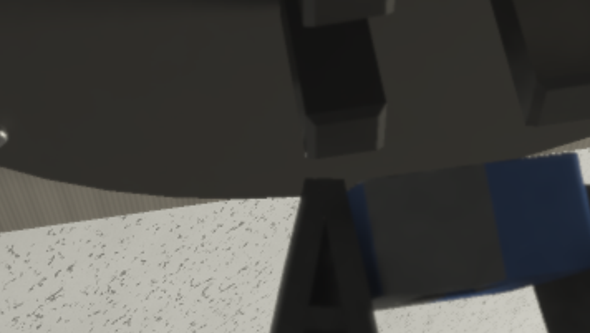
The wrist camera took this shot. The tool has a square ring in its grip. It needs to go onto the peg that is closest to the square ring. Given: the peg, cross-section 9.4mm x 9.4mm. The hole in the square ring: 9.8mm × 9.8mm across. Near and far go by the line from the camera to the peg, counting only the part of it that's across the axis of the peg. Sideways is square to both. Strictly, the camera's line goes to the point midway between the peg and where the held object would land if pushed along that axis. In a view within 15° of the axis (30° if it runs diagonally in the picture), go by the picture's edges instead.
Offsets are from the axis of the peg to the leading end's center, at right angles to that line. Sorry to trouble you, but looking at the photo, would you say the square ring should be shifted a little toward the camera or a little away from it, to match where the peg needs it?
away
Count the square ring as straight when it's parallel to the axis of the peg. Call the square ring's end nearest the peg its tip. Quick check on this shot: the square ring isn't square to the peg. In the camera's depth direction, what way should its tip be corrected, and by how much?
Away from the camera, 22°
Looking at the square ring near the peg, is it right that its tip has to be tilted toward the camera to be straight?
No
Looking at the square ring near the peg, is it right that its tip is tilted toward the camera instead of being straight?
Yes
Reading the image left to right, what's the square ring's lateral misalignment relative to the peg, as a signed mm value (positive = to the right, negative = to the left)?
+8.1 mm
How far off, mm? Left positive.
-8.1 mm
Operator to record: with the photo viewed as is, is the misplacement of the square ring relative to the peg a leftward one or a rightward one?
Rightward
